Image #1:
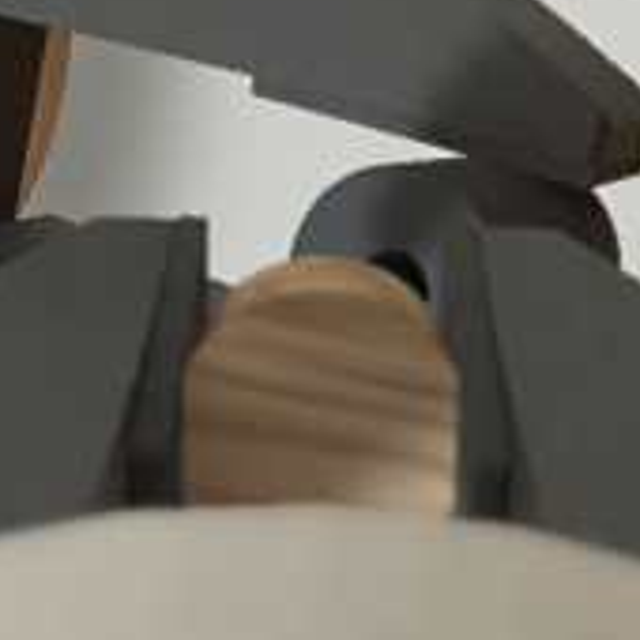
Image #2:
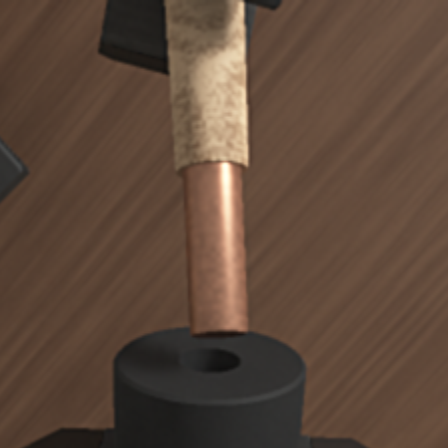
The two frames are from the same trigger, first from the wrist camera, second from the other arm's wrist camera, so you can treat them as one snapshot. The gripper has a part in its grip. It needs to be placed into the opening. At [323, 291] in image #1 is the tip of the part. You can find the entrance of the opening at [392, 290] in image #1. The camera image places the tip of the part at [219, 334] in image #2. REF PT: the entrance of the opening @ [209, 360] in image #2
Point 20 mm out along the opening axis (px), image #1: [259, 318]
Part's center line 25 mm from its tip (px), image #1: [322, 348]
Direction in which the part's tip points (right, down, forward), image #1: [0.05, -0.17, 0.98]
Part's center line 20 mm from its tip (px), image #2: [210, 130]
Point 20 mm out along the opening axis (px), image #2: [217, 162]
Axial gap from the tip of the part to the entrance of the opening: 4.3 mm
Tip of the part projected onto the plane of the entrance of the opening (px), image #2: [217, 374]
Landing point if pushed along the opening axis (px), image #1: [350, 286]
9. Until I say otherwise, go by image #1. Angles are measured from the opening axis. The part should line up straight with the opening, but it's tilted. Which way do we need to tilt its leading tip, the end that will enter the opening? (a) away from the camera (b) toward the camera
b
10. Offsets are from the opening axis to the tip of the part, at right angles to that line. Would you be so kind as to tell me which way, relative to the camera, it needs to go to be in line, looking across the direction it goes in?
Toward the camera
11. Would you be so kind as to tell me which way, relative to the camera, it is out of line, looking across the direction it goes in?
Away from the camera
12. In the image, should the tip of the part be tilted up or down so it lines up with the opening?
down
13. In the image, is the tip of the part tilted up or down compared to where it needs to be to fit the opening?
up
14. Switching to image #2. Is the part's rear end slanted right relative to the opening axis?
No
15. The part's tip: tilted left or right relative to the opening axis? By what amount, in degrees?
5° right
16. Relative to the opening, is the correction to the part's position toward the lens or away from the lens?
Away from the lens
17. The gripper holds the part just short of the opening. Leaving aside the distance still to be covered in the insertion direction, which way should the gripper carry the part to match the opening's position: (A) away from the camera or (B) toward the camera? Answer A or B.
A
